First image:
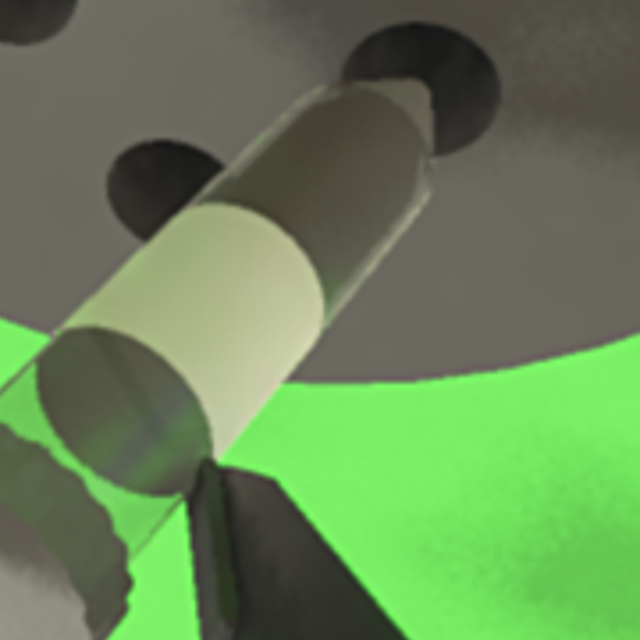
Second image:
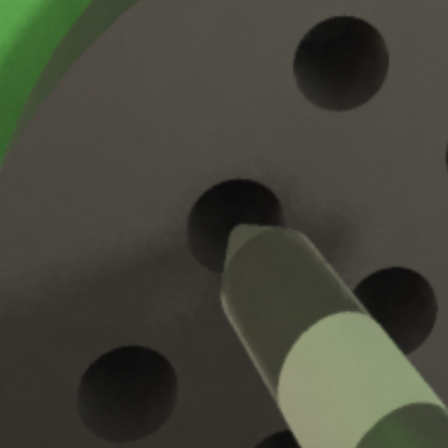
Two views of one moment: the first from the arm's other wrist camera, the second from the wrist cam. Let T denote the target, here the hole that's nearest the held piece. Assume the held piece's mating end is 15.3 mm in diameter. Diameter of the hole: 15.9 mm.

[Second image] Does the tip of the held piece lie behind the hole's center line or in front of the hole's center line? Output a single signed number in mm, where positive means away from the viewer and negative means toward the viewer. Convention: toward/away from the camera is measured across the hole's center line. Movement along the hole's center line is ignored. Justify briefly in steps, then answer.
The second image: tip at [240, 236], hole at [235, 226]
The first image: tip at [412, 96], hole at [419, 92]
Let g be the gap along the axis, d the offset away from the second image's camera, and s the offset to the right in the second image
s ≈ 0.6 mm
In the second image it looks 1.5 mm out along the axis: 0.47 g + 0.88 d = 1.5
In the first image it looks 0.6 mm out along the axis: 0.55 g - 0.82 d - 0.14 s = 0.6
Solving: g = 2.1 mm, d = 0.6 mm
Final answer: 0.6
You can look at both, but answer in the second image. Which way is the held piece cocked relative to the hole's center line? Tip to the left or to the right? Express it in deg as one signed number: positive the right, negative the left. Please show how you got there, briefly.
Tip at [240, 236]
30 mm back along its center line: [313, 342]
If it were straight, that would be at [253, 358]
The difference has a component of 62.6 px to the right
At about 7.74 px/mm, that's 62.6 / 7.74 = 8.1 mm
Its tail end leans asin(8.1 / 30) = 16° that way, so its tip points to the left
Final answer: -16
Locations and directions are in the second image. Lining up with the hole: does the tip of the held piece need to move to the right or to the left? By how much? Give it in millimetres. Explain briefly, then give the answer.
Tip at [240, 236], hole at [235, 226]
Gap along the axis ≈ 2.1 mm
Pushed straight in, it lands at [240, 229]
Its miss has a component of 3.9 px to the right
Scale that way ≈ 6.31 px/mm
Offset = 3.9 / 6.31 = 0.6 mm
Final answer: 0.6 mm left
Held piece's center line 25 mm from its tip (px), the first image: [301, 217]
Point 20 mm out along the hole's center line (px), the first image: [388, 212]
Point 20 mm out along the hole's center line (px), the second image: [242, 300]
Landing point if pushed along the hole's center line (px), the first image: [415, 85]
